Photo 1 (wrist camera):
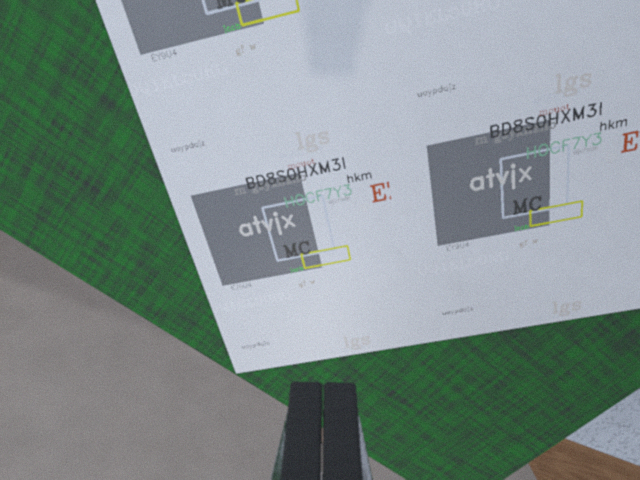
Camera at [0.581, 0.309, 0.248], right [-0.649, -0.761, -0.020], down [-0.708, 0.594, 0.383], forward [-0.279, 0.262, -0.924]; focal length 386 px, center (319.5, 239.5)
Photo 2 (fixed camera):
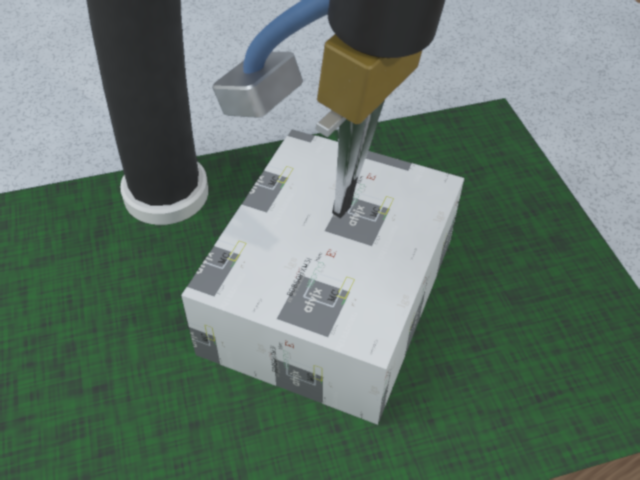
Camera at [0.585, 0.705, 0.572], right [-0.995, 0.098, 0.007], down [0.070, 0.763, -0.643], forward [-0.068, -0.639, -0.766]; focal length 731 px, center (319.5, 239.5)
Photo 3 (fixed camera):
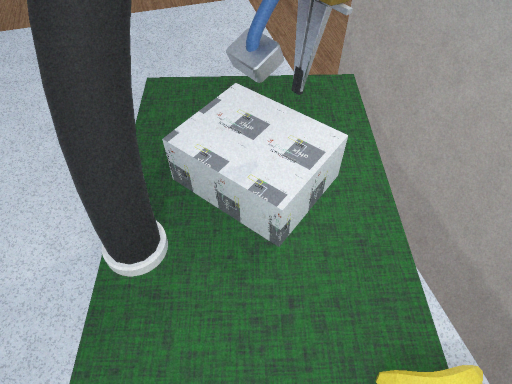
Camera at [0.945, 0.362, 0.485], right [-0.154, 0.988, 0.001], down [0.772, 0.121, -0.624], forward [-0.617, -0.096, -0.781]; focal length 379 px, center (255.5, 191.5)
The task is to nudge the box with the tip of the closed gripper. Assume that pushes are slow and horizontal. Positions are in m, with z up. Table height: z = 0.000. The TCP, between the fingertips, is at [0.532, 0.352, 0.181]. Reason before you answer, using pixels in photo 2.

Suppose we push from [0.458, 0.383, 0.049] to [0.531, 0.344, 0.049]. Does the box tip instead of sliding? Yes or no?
Center of mass: [331, 265]
Path: [428, 337] to [337, 305]
The push is 0.049 m up, and the edge of the base is 0.093 m past the center of mass.
Tipping takes table friction over about 1.9, and most tables have less.
Answer: No
